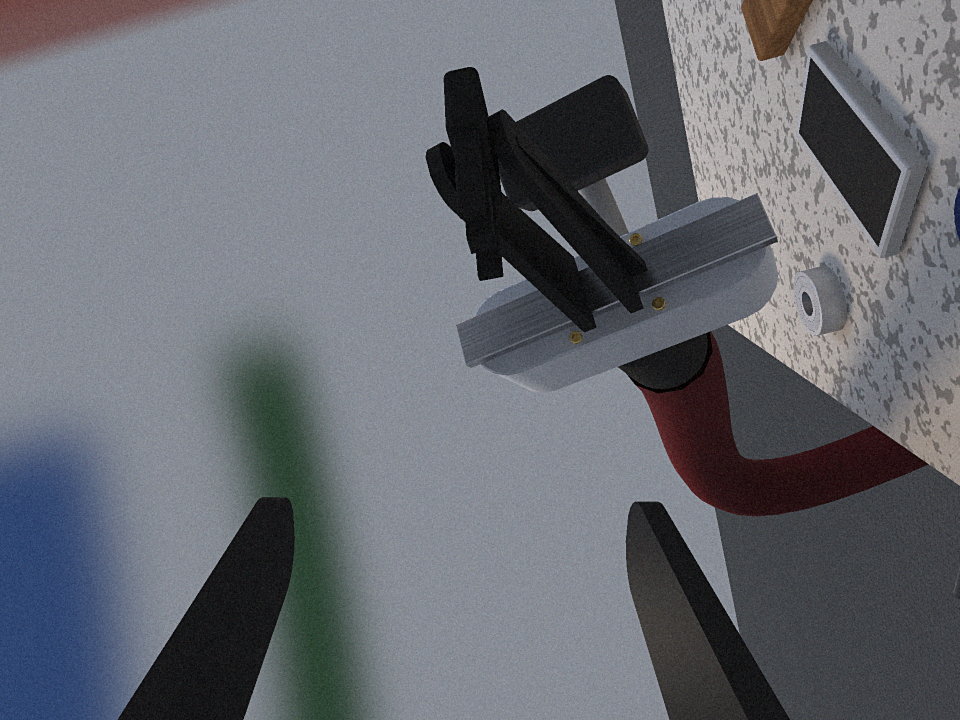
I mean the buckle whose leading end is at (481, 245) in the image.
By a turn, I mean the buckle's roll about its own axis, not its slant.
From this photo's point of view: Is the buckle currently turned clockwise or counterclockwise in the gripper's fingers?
Clockwise
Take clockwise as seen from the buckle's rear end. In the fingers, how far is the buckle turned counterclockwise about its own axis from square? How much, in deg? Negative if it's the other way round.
+18
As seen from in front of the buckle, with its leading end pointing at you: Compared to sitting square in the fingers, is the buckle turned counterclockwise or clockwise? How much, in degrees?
Clockwise, 18 degrees
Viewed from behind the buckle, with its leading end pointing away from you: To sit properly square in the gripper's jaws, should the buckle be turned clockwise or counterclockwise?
Clockwise
